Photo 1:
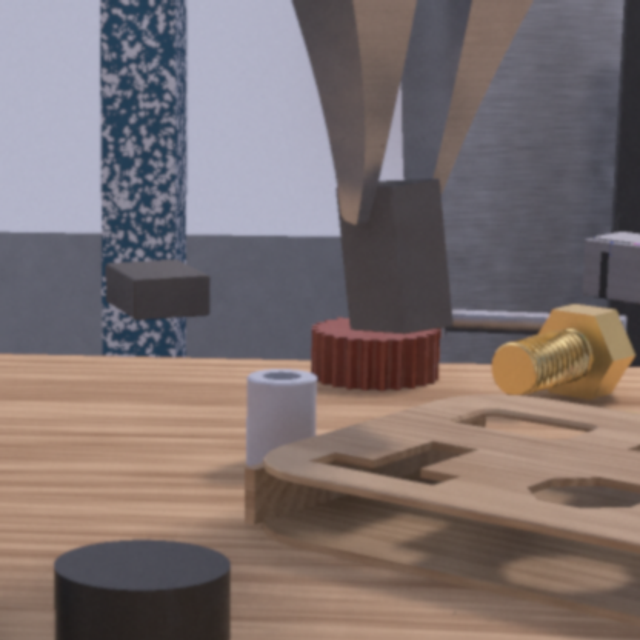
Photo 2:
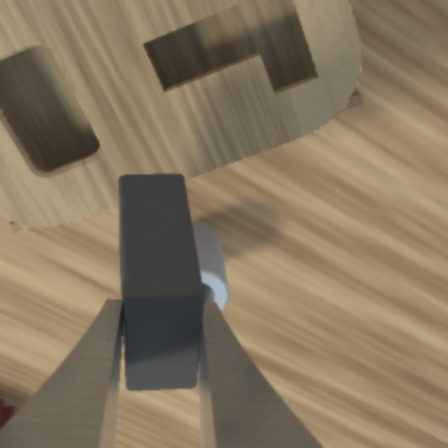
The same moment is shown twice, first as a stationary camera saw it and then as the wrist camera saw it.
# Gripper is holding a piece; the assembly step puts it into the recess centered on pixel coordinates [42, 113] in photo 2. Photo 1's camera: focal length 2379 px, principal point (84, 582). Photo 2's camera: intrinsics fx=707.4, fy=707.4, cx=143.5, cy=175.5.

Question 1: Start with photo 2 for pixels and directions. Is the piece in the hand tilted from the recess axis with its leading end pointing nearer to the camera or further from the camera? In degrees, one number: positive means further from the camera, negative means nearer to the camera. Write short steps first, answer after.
If it were straight, the piece would be seen about 34° from end-on
It's seen about 42° from end-on
Its back end leans 42 - 34 = 8° further from the camera, so its leading end points nearer to the camera
So: -8
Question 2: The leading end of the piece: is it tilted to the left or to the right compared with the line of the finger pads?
left
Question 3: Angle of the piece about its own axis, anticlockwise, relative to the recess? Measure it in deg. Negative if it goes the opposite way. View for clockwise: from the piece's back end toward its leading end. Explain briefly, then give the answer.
Across its leading end, its midline runs from (119, 222) to (181, 220)
Matched to the recess, that would run from (121, 231) to (179, 210)
So it's rolled about 24° clockwise
So: -24
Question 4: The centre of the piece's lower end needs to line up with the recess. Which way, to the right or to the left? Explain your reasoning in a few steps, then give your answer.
Leading end at (150, 221), recess at (42, 113)
Gap along the axis ≈ 23.6 mm
Pushed straight in, it lands at (150, 170)
Its miss has a component of 114.3 px to the right
Scale that way ≈ 3.98 px/mm
Offset = 114.3 / 3.98 = 28.7 mm
So: left
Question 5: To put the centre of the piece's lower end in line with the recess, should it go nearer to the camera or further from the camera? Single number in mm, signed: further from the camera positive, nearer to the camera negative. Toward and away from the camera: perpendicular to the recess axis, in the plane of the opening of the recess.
-11.7
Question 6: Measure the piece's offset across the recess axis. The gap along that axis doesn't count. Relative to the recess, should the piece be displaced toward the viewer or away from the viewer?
Toward the viewer
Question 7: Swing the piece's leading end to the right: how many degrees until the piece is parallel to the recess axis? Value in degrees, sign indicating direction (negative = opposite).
5
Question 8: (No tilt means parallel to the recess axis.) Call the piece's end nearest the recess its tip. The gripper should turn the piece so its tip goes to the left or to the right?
So the tip goes to the right.
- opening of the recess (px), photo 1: (523, 423)
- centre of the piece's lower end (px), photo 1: (400, 328)
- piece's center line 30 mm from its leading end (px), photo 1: (389, 206)
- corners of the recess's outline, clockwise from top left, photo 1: (448, 420), (490, 407), (600, 426), (559, 439)
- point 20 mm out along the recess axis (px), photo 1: (527, 344)
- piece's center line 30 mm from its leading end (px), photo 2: (160, 323)
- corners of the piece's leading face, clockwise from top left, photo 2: (118, 174), (184, 172), (178, 263), (119, 265)
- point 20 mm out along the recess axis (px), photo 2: (30, 152)
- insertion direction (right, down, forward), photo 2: [0.00, -0.50, 0.87]
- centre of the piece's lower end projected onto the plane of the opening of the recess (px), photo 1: (398, 421)
